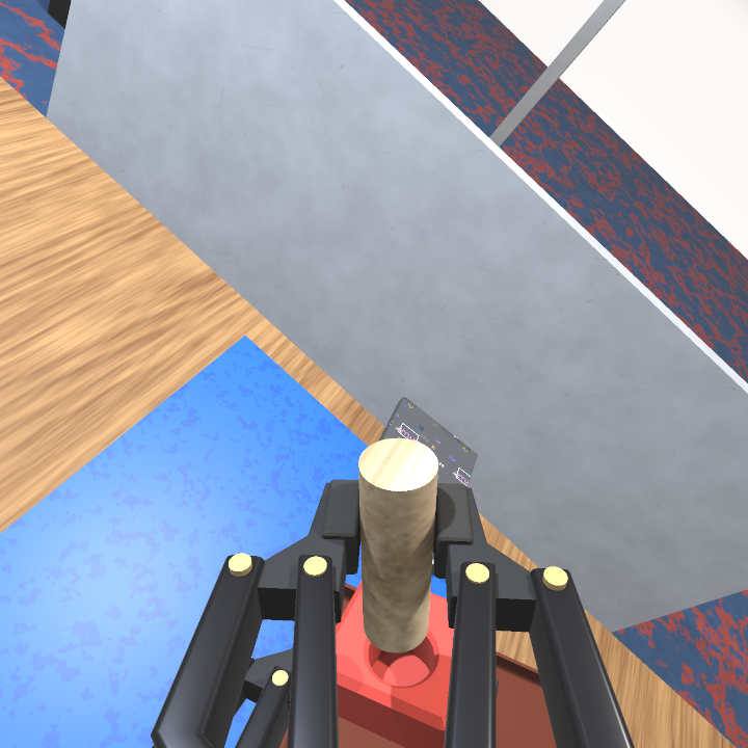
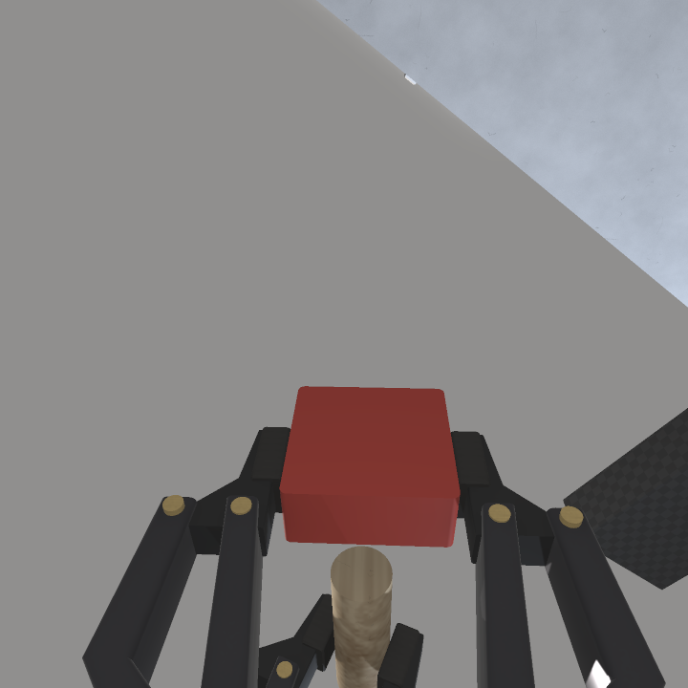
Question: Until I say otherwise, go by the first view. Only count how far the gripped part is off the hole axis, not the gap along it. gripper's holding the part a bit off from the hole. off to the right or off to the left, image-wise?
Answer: to the left

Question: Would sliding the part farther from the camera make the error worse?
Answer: No

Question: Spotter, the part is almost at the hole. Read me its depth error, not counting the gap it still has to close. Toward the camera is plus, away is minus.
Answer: +6.0 mm

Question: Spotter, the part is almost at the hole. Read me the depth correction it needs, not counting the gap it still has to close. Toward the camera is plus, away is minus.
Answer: -6.0 mm
